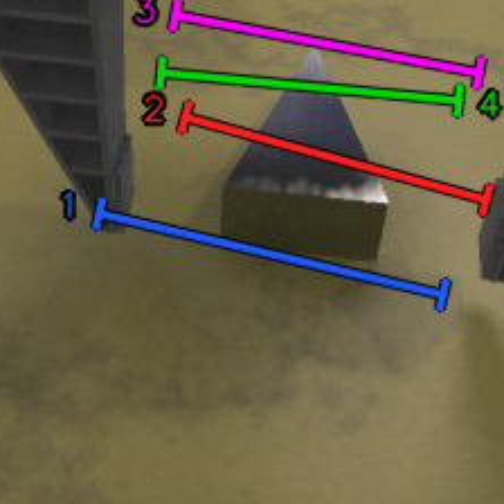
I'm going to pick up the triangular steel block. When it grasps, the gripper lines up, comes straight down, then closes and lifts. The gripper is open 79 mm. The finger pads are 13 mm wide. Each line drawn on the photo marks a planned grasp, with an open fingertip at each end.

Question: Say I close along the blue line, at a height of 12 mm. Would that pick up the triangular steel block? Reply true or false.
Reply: false
